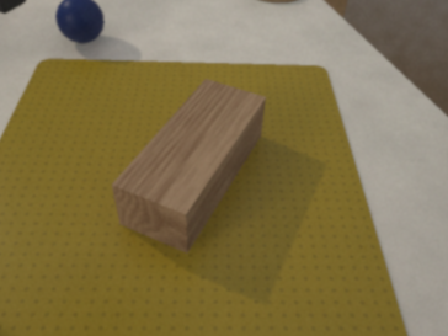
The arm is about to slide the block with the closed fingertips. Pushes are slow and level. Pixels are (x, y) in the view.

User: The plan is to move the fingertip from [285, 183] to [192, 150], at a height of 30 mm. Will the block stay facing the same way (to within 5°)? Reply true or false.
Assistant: true
